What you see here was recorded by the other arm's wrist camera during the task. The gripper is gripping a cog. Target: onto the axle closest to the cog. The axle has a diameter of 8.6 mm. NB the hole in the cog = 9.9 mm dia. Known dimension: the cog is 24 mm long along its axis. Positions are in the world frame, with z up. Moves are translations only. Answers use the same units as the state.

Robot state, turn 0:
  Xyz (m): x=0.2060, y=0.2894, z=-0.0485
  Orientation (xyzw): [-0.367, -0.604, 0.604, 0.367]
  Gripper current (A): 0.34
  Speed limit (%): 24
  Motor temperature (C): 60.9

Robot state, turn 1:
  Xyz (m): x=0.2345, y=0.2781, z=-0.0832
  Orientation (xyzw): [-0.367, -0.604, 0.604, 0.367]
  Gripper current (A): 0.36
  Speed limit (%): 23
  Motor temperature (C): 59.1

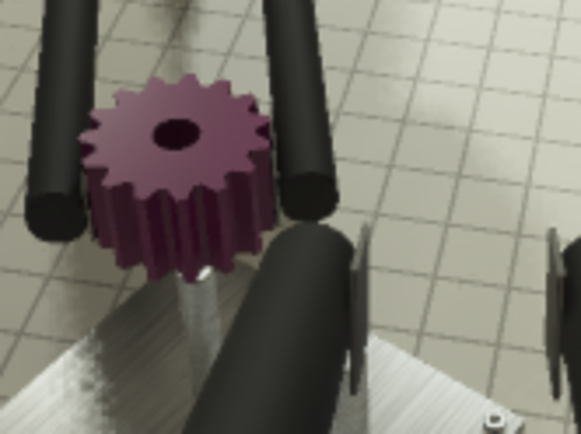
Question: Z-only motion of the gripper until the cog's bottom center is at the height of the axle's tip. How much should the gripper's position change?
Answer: x=0.0000, y=0.0000, z=-0.0195
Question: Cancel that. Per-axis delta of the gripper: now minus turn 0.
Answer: x=0.0285, y=-0.0113, z=-0.0347
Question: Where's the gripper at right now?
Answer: x=0.2345, y=0.2781, z=-0.0832
